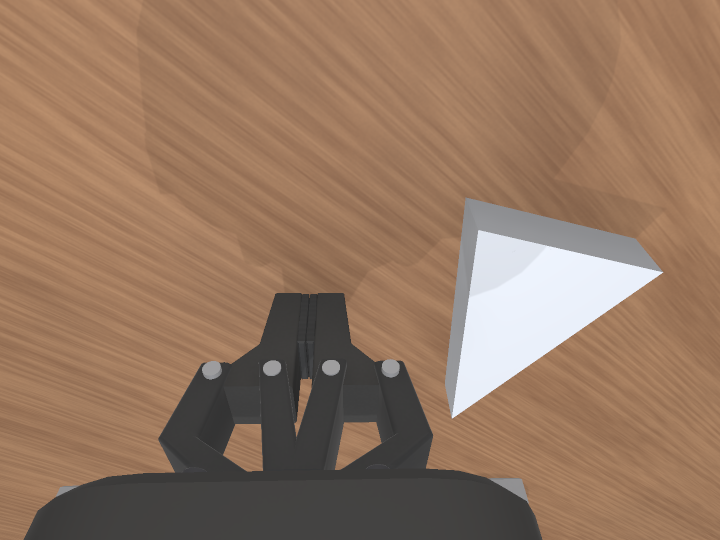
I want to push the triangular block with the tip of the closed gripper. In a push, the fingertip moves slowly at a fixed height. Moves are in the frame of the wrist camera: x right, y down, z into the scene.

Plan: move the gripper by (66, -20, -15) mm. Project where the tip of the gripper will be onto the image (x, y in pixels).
(536, 246)

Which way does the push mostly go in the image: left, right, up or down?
right

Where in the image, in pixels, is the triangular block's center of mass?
(516, 303)

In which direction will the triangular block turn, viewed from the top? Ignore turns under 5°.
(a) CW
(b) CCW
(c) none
a

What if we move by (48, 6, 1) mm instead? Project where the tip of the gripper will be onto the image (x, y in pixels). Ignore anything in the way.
(460, 329)
